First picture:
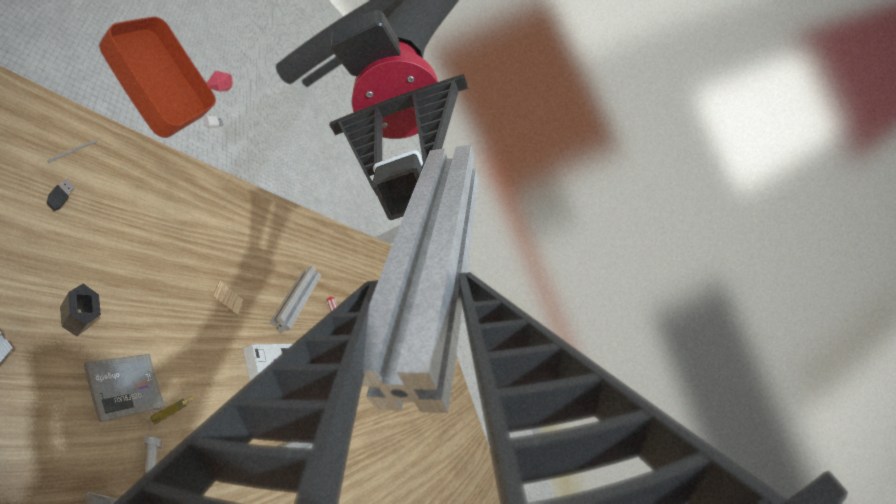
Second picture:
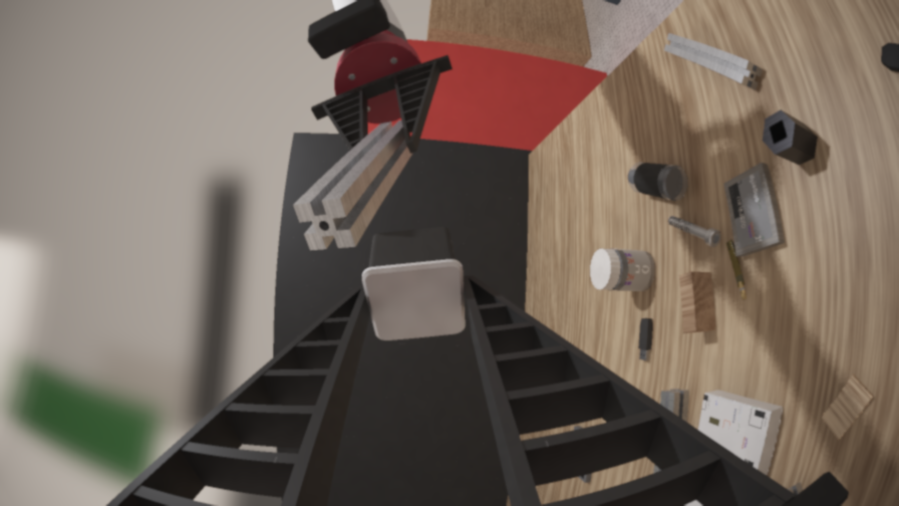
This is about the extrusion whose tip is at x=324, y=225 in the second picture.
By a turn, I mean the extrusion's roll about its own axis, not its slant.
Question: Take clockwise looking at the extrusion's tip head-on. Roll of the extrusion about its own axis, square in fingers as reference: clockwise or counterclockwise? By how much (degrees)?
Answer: clockwise, 9°
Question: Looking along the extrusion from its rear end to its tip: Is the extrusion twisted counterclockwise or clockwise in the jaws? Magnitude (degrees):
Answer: counterclockwise, 9°
